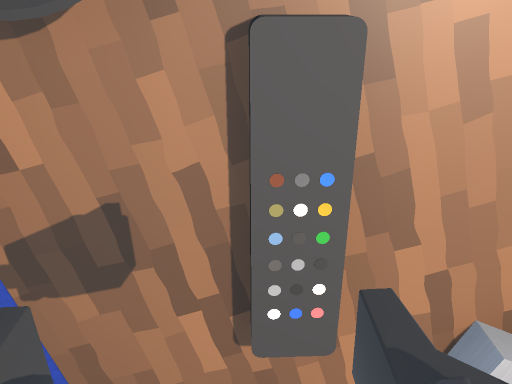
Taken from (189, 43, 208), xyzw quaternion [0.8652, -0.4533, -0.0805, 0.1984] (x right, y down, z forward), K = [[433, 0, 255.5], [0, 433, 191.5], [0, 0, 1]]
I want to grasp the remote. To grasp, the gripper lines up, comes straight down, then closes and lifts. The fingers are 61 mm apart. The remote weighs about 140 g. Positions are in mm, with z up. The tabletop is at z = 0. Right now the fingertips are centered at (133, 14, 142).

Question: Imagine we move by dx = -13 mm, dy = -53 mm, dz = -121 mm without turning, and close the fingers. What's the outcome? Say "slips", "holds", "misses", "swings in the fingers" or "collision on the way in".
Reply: misses

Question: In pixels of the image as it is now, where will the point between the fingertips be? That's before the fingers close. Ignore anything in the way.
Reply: (296, 224)
